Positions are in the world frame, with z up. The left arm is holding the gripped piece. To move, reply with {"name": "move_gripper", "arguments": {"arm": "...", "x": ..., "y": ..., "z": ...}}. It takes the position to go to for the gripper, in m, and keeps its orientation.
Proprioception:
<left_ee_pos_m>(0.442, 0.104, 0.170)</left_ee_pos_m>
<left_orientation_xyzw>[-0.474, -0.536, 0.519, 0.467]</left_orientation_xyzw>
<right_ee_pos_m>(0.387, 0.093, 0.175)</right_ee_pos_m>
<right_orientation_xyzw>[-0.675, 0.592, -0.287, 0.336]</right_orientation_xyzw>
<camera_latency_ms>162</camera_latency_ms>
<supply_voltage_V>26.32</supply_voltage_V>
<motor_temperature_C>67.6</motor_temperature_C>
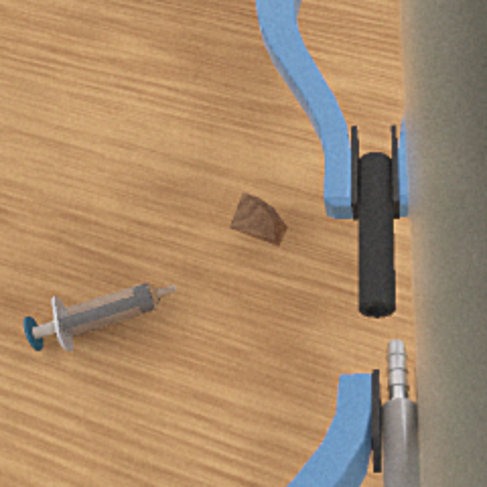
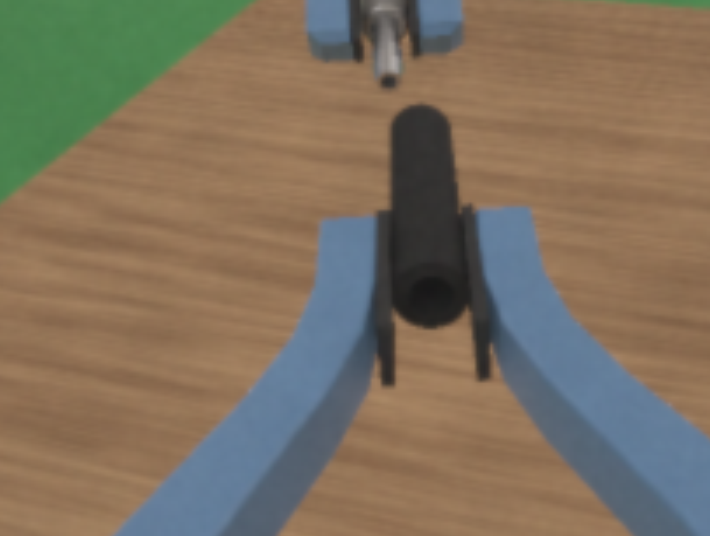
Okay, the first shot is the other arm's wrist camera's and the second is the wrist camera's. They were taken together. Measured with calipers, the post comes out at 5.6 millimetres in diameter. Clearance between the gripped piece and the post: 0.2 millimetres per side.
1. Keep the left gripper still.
{"name": "move_gripper", "arguments": {"arm": "left", "x": 0.442, "y": 0.104, "z": 0.170}}

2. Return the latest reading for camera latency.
162 ms
